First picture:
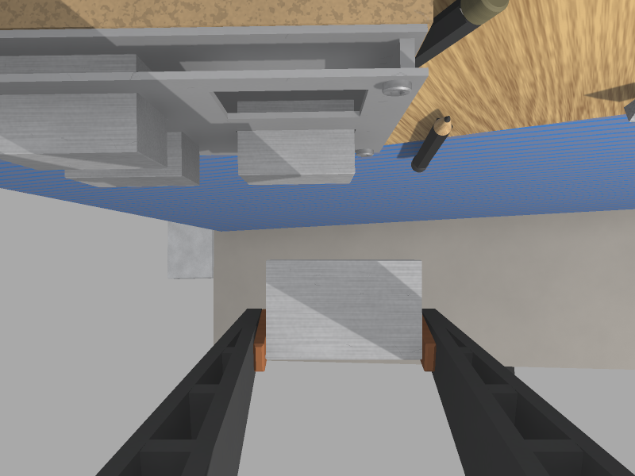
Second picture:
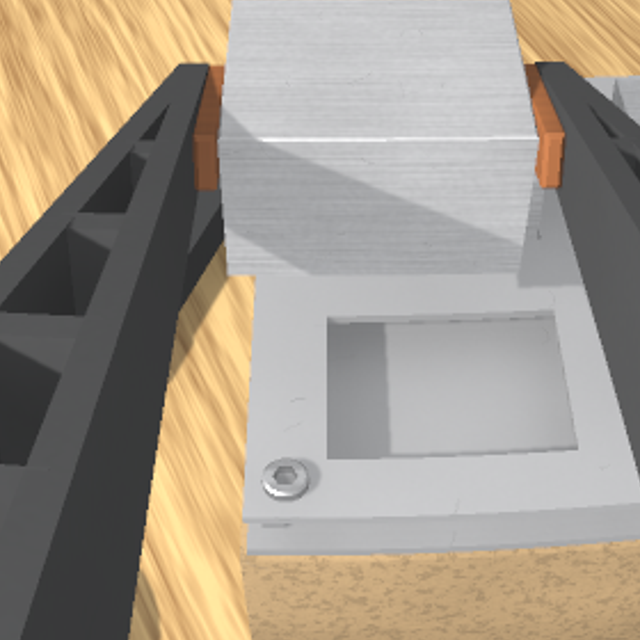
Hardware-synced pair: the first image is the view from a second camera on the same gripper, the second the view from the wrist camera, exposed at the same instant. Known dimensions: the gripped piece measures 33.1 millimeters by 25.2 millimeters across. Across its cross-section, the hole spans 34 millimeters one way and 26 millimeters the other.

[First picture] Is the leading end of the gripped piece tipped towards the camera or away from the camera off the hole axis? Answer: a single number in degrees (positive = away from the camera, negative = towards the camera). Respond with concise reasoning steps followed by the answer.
If it were straight, the gripped piece would be seen about 91° from end-on
It's seen about 90° from end-on
Its tail end leans 91 - 90 = 1° towards the camera, so its leading end points away from the camera
Answer: 1
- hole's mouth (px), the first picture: (291, 105)
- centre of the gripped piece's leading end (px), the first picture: (341, 259)
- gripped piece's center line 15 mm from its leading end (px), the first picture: (341, 323)
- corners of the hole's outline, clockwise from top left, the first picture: (208, 91), (368, 89), (359, 117), (227, 119)
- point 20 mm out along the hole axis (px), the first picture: (292, 190)
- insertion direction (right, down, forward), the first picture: [-0.02, -1.00, 0.02]
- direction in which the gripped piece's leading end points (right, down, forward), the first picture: [0.00, -1.00, 0.03]
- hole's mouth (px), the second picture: (447, 382)
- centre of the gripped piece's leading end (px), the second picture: (370, 199)
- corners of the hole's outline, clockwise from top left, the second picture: (326, 316), (553, 309), (578, 450), (327, 459)
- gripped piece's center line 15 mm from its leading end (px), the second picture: (374, 106)
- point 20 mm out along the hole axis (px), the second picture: (455, 289)
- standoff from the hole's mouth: 36.3 mm
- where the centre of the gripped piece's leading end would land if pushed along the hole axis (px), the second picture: (368, 381)
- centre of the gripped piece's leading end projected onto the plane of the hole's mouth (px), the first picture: (338, 105)
